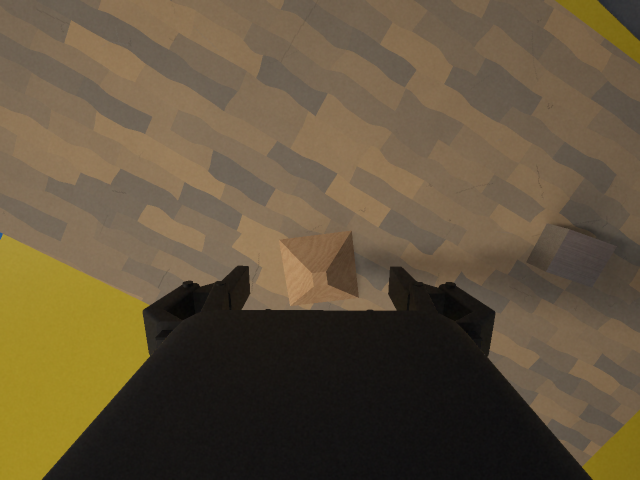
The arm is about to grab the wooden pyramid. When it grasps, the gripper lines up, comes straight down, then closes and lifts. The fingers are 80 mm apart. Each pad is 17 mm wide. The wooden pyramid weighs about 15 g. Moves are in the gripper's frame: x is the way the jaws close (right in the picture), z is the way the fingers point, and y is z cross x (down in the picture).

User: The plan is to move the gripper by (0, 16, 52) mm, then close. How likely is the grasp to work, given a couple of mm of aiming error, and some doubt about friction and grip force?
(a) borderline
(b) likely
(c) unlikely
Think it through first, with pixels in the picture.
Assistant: Open fingertips: (266, 274) and (372, 274)
Their height above the table: 11 mm
Way in: clear.
The fingers overlap it by 9 mm from their tips.
They meet a corner or a slope.
That's too steep for friction to hold.
Answer: c
